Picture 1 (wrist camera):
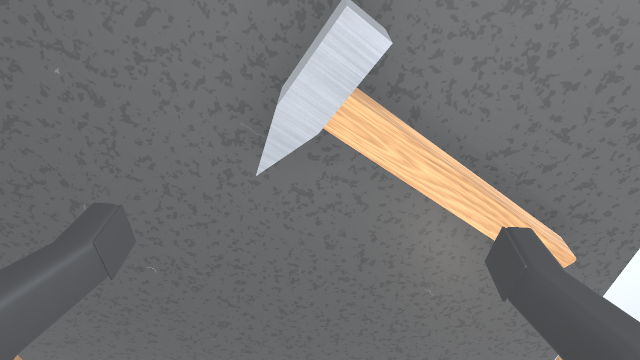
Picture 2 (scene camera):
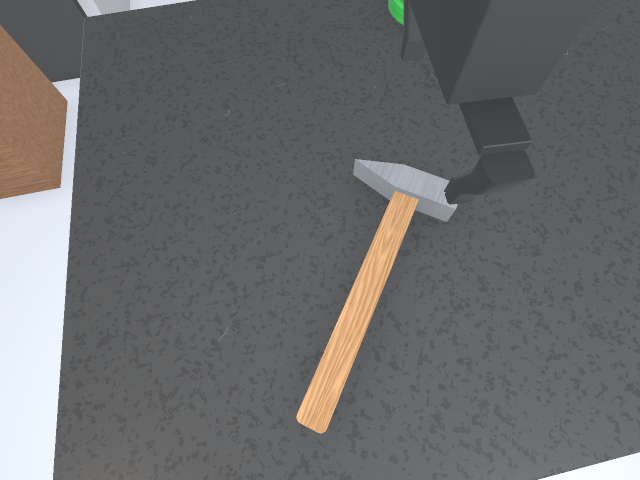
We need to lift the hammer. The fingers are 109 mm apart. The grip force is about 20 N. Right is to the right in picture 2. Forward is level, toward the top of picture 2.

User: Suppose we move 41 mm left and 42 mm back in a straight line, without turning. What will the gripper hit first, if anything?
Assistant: Nothing
